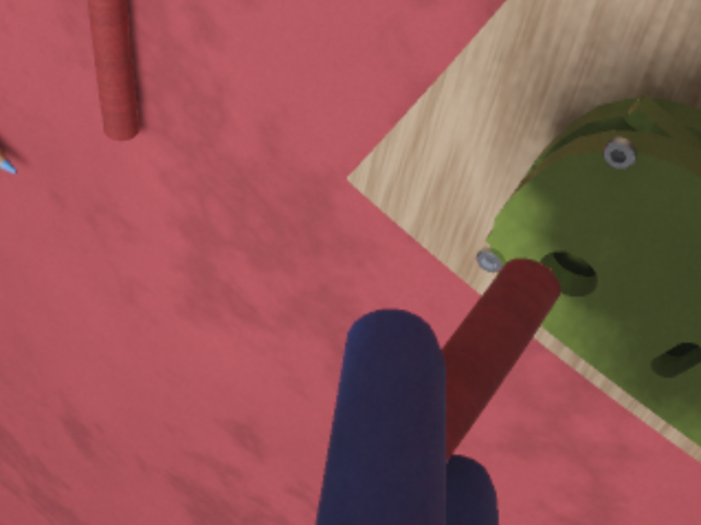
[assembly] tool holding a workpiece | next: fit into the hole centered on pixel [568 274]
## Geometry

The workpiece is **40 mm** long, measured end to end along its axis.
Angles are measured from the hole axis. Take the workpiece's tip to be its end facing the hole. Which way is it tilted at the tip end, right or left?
right
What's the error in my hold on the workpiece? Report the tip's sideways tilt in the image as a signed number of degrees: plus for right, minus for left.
1.8°
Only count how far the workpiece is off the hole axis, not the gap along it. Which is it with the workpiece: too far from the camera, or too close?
Too close to the camera, 18.9 mm.
